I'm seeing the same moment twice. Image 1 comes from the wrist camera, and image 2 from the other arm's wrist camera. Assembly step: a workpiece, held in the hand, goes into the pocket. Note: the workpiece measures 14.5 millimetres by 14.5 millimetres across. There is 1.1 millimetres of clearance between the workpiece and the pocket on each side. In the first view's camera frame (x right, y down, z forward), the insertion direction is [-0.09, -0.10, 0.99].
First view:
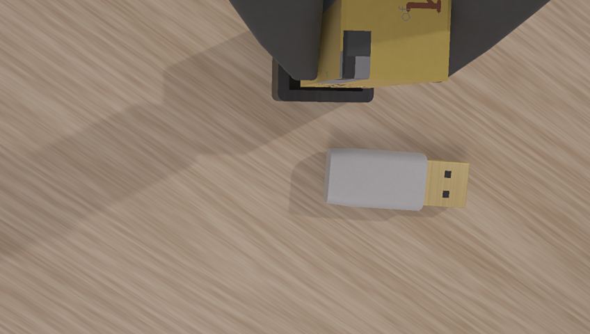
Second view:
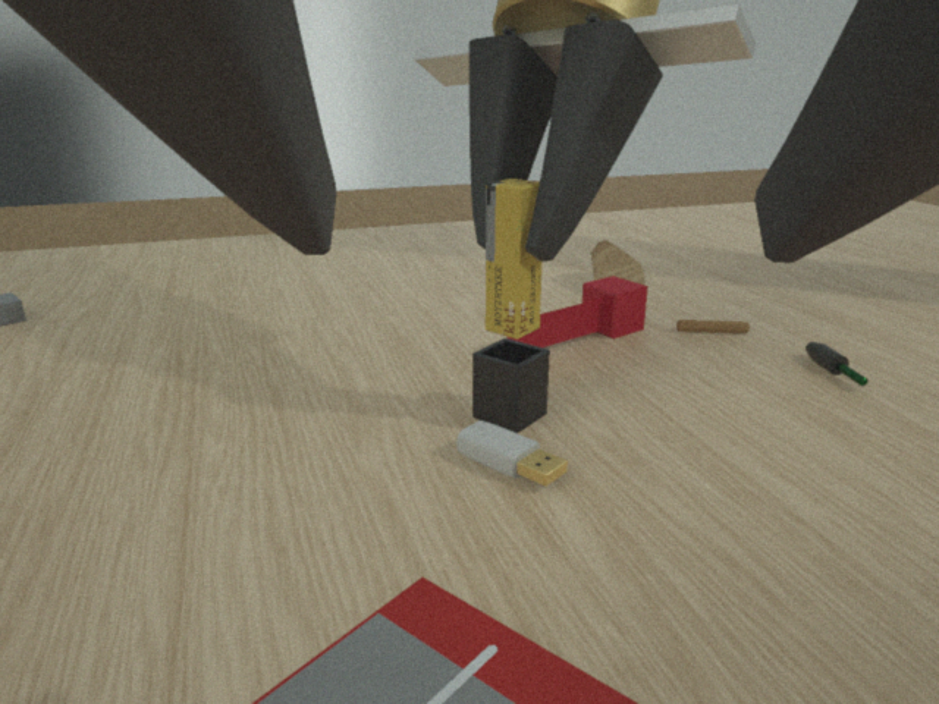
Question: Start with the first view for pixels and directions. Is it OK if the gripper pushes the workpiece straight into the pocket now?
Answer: Yes. It's lined up and straight, so push it straight in.
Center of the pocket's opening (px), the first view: (327, 53)
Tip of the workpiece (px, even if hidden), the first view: (335, 52)
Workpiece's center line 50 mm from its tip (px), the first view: (390, 26)
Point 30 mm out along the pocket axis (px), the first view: (349, 40)
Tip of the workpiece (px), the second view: (512, 330)
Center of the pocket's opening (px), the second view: (511, 352)
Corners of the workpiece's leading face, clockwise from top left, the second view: (487, 331), (508, 321), (537, 329), (517, 339)
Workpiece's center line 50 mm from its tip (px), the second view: (515, 193)
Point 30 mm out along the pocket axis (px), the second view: (513, 275)
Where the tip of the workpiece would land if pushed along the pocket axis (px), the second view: (511, 352)
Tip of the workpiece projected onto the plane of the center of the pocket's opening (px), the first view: (329, 55)
